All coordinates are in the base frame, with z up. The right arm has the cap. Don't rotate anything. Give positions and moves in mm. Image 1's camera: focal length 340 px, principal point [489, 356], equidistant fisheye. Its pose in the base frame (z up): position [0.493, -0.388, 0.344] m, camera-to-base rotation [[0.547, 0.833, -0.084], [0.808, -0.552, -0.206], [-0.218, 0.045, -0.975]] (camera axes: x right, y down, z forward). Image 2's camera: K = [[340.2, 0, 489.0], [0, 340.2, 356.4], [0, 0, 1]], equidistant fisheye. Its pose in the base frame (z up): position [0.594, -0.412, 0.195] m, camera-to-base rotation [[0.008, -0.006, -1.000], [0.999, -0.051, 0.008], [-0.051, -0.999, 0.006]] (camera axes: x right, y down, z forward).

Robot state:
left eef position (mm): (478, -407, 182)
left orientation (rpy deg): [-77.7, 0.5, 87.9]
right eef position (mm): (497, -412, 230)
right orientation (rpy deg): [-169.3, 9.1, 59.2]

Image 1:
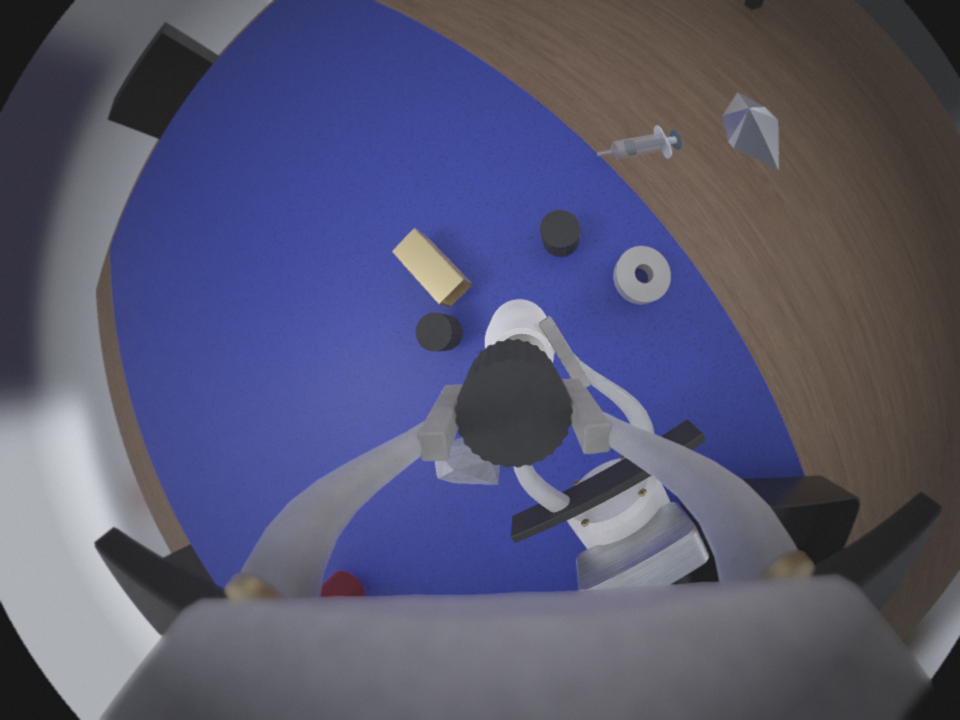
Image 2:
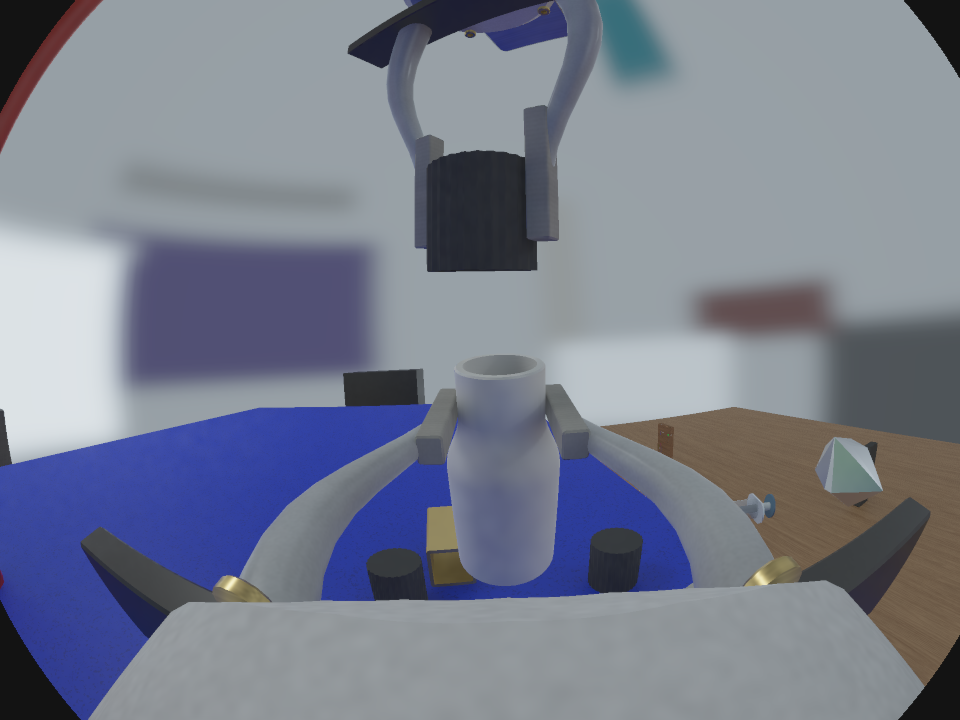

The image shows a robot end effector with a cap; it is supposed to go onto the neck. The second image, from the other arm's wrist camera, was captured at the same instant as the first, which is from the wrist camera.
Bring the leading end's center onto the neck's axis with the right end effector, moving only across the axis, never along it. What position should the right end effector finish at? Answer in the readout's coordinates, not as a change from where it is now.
(498, -408, 230)
